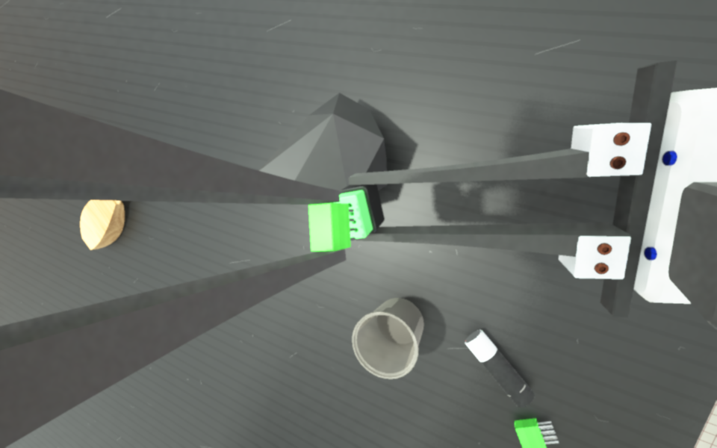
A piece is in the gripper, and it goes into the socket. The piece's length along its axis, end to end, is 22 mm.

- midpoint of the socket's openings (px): (348, 218)
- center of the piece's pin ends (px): (348, 224)
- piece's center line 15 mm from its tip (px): (330, 226)
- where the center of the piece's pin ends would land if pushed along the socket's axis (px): (356, 217)

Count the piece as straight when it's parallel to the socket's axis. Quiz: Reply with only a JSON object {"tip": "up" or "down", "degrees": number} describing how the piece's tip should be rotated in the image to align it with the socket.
{"tip": "up", "degrees": 15.9}

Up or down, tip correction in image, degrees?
Up 15.9°

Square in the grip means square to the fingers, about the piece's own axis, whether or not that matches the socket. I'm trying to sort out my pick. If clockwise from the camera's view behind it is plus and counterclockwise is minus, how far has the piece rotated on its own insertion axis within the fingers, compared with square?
3.3°

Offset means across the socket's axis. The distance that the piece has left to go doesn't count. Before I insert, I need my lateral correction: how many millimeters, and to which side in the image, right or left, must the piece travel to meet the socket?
3.5 mm, left

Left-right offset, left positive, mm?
-3.5 mm

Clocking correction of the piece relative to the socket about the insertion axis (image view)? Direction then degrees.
CCW 5.2 deg

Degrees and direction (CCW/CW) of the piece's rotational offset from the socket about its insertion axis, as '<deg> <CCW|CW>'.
5.2 CW

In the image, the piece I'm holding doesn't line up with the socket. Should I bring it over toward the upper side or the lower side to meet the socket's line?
lower

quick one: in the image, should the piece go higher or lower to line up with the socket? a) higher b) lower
b
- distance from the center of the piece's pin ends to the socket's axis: 3.6 mm
